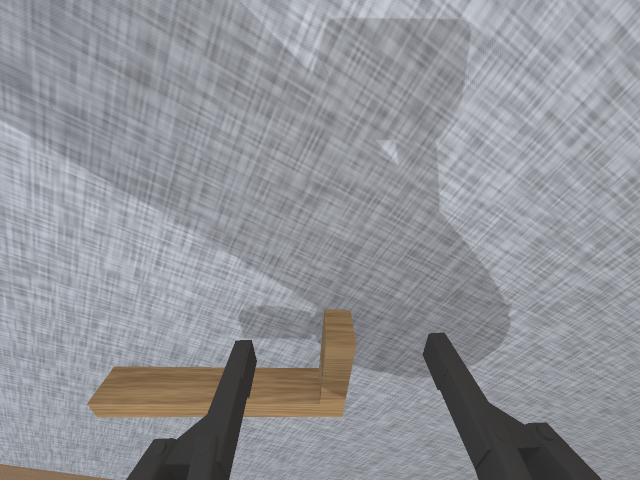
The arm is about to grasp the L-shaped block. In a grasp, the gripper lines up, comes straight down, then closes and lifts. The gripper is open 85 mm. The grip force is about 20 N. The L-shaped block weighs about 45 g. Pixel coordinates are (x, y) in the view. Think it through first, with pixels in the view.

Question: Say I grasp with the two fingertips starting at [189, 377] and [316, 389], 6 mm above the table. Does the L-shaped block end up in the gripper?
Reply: Way in: a finger hits the L-shaped block at [317, 416].
Answer: No
